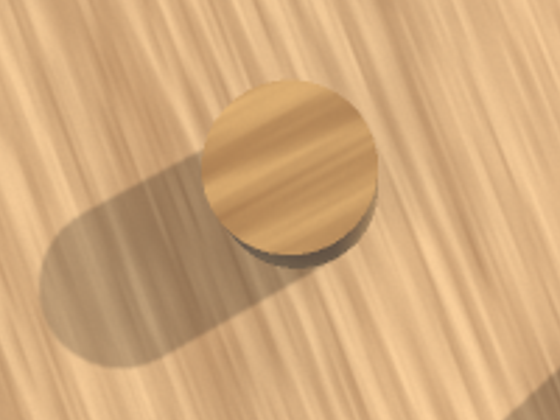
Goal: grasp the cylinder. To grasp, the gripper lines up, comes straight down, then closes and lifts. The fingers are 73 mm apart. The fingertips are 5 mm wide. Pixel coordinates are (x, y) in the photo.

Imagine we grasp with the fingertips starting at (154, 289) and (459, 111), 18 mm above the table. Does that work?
Yes.
